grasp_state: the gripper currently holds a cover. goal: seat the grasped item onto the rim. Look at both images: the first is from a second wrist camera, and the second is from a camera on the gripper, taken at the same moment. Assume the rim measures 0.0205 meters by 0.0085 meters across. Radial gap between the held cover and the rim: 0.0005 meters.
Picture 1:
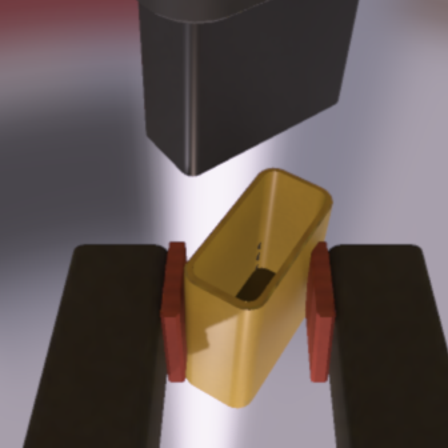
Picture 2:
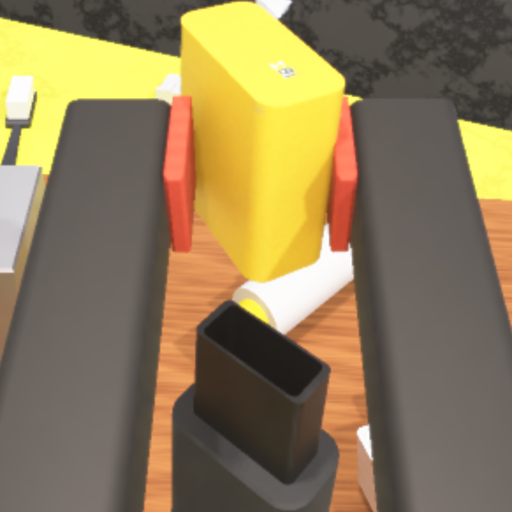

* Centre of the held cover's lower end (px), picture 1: [262, 231]
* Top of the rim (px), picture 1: [245, 114]
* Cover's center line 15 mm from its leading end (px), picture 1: [254, 295]
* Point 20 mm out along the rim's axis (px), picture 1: [236, 232]
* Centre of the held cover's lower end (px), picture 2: [246, 218]
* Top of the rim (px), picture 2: [262, 348]
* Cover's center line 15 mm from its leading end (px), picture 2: [252, 131]
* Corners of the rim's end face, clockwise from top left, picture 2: [192, 329], [228, 297], [334, 368], [300, 407]
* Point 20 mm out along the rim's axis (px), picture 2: [271, 252]
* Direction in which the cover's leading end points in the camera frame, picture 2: [-0.06, 0.85, 0.52]
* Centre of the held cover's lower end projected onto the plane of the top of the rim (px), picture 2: [238, 331]
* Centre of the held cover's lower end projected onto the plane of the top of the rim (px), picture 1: [279, 97]
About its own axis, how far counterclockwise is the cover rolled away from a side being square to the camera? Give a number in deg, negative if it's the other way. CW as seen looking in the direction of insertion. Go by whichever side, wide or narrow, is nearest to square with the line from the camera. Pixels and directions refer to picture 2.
32
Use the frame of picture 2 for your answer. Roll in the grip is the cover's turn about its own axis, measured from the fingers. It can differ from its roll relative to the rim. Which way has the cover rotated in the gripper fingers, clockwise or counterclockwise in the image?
Counterclockwise
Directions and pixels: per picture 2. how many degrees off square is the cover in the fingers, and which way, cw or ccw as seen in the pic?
30° ccw
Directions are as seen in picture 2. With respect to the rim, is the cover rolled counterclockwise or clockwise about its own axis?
Clockwise
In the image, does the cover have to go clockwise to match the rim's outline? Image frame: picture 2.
No.
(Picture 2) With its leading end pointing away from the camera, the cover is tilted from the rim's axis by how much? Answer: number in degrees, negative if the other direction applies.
0
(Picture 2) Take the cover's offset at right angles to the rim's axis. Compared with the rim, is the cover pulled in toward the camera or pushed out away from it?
Pushed out
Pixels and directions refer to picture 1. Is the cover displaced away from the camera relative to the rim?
Yes
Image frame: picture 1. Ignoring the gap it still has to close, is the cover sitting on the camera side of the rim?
No
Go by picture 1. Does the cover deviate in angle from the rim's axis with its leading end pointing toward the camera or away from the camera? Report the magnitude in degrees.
0°
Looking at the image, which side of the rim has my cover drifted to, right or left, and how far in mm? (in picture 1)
Right, 3.4 mm
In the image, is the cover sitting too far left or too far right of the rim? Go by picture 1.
Right
